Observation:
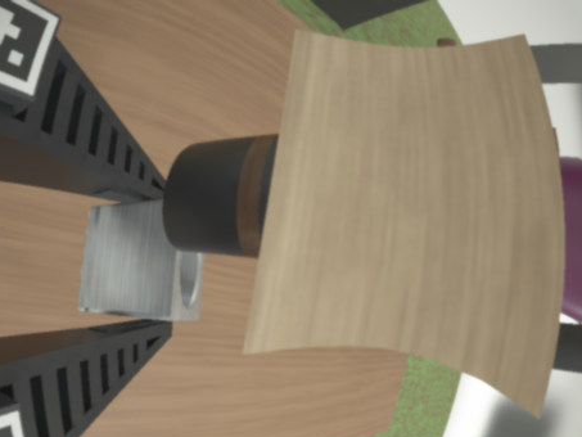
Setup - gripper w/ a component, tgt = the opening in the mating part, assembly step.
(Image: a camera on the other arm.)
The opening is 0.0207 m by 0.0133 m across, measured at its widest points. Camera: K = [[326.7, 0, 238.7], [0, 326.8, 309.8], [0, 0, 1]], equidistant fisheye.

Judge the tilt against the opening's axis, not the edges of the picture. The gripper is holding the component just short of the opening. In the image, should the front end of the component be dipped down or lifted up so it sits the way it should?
down
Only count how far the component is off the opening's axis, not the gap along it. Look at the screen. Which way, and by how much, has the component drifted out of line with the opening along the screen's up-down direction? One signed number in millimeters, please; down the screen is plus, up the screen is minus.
-13.9 mm
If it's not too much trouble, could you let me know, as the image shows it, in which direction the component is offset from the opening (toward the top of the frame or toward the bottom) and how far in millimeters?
Toward the top of the frame, 13.9 mm
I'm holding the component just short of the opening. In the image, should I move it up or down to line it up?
down
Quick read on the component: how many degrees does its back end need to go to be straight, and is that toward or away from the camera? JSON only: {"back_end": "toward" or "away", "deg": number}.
{"back_end": "away", "deg": 19}
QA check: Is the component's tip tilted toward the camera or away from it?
The tip is tilted 19° away from the camera.
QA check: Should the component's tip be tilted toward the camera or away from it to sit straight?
The tip should be tilted 19° toward the camera.
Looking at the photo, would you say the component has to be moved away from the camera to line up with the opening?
Yes
